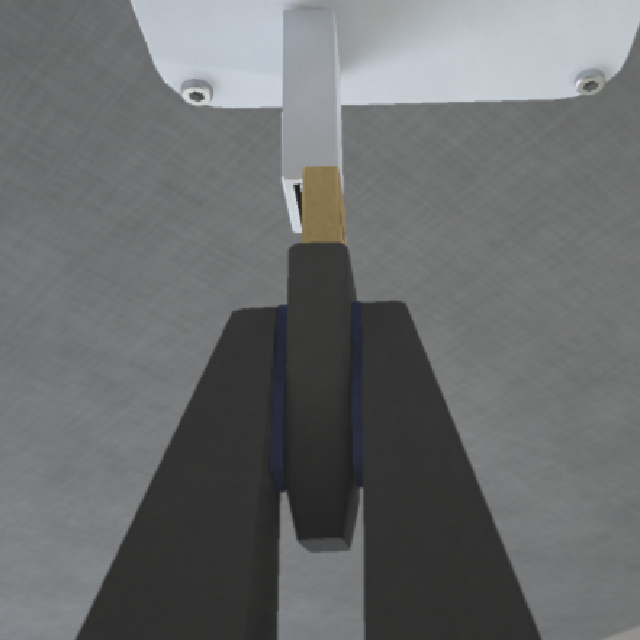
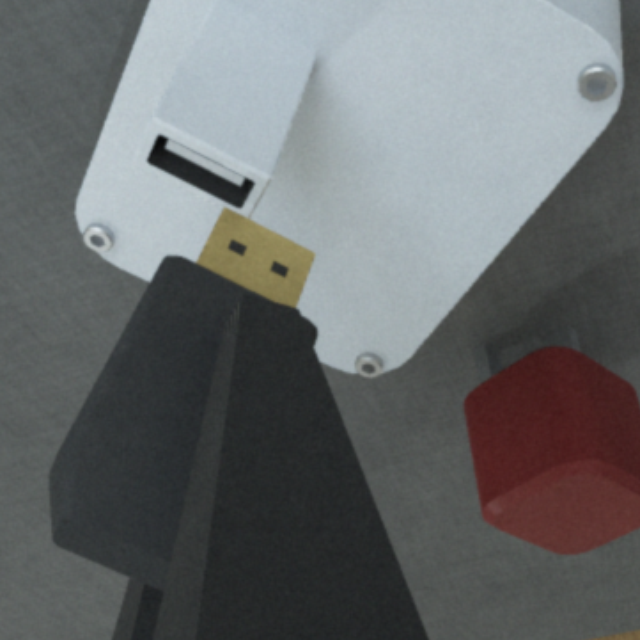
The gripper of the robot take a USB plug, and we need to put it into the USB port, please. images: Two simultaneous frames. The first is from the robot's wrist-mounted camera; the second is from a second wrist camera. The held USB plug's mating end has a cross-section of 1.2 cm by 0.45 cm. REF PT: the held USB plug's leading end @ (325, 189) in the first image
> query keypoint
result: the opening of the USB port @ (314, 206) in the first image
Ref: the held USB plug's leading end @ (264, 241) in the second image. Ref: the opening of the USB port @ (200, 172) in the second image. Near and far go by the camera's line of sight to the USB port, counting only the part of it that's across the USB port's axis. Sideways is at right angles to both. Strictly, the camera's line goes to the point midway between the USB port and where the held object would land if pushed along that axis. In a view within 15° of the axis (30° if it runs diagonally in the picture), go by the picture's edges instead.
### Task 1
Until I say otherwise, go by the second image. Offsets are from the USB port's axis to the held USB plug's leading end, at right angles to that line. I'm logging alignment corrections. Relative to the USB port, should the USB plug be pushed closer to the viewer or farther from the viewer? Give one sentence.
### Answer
It should be pushed closer to the viewer.
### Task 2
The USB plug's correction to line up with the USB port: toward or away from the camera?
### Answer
Toward
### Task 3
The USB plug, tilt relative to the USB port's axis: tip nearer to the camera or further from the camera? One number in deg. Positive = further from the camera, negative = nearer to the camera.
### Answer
1
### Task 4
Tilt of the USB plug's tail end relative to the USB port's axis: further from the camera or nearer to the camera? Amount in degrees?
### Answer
nearer, 1°
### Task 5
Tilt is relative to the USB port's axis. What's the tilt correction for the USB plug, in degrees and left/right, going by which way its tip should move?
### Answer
3° left
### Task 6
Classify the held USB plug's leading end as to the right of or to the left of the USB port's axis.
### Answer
right
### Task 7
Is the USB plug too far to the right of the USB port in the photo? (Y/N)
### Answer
Y
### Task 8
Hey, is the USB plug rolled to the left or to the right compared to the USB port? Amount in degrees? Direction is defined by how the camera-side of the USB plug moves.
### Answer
left, 1°
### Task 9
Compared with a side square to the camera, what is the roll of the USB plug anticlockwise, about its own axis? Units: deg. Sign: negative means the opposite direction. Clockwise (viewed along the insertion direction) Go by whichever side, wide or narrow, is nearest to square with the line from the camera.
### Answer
-4
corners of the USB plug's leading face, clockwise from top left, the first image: (302, 165), (338, 164), (345, 210), (313, 211)
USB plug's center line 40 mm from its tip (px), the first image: (324, 495)
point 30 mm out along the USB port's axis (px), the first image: (316, 406)
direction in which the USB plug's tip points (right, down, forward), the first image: [-0.04, -0.93, 0.35]
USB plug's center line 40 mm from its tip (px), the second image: (148, 508)
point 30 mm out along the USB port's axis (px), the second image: (118, 355)
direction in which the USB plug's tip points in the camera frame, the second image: [0.19, -0.68, 0.70]
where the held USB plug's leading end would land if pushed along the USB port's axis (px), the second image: (270, 223)
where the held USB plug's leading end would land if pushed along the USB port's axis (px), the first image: (324, 166)
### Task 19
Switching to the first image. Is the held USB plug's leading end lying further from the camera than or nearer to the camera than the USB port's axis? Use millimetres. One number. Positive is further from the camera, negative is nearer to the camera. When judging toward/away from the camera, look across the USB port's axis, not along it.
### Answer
-10
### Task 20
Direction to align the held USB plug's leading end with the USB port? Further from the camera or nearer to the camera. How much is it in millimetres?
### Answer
further, 10 mm
